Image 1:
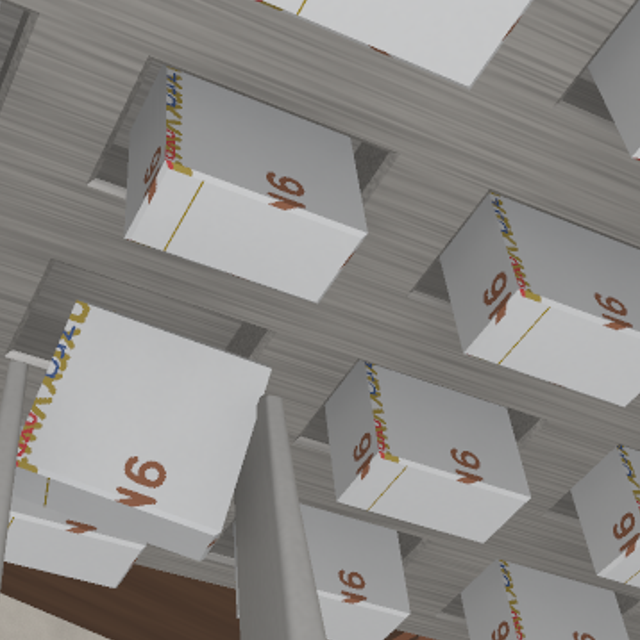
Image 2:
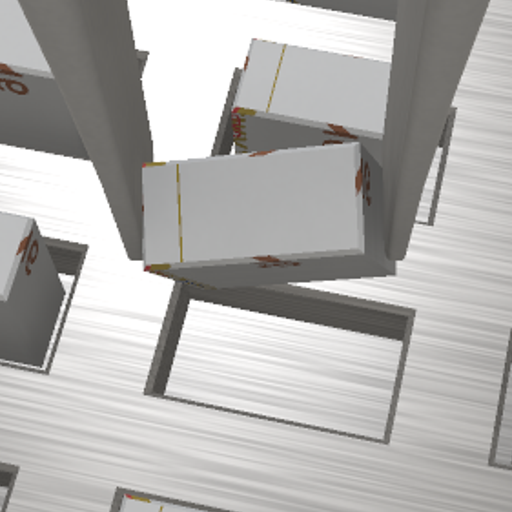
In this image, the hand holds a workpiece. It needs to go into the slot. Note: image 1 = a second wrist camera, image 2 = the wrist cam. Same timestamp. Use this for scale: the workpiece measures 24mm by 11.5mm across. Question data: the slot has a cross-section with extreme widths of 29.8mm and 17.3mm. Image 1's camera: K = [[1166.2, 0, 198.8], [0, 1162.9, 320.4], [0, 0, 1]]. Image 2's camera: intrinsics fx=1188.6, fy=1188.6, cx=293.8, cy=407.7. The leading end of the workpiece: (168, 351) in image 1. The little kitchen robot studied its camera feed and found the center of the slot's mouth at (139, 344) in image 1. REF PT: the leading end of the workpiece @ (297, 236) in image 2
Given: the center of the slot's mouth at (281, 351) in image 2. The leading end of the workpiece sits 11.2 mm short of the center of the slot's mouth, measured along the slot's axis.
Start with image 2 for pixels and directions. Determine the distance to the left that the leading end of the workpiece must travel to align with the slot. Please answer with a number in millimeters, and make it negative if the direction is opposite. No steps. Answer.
2.3

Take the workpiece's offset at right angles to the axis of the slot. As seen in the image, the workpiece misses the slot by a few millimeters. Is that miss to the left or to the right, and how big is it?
To the right, 2.3 mm

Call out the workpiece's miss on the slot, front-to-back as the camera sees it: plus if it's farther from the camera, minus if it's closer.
+10.4 mm

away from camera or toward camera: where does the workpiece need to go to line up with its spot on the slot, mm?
toward camera, 10.4 mm

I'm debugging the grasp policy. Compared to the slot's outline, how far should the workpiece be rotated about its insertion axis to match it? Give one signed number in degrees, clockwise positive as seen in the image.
12°

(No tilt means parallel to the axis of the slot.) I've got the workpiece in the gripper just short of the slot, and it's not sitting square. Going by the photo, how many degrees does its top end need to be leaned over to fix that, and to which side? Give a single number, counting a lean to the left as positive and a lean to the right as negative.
-14°

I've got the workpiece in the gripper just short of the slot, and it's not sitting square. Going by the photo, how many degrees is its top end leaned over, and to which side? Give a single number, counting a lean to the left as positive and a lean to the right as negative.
14°

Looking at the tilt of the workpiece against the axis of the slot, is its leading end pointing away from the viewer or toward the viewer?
Away

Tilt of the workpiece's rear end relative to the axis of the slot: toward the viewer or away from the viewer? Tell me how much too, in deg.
Toward, 20°

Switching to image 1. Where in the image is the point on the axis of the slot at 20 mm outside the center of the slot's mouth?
(134, 460)

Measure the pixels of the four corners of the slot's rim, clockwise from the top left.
(55, 264), (268, 334), (213, 414), (11, 354)

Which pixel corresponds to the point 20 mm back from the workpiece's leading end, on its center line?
(114, 501)

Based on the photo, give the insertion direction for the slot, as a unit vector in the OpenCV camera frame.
[-0.01, -0.69, 0.73]

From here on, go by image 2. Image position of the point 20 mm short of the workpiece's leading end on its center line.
(252, 209)

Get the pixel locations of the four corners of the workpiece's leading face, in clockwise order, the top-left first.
(205, 201), (388, 185), (392, 272), (209, 285)

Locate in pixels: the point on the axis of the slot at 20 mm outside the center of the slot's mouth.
(278, 281)

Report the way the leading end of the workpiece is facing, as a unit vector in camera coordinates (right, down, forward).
[0.24, 0.00, 0.97]

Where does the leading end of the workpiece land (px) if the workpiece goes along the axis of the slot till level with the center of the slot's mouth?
(297, 277)

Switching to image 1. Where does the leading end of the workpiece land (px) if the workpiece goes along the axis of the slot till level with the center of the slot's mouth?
(169, 289)

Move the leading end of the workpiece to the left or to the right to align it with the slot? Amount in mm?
Left, 3.8 mm

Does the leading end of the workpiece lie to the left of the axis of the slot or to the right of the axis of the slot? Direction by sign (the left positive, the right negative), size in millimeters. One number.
-3.8
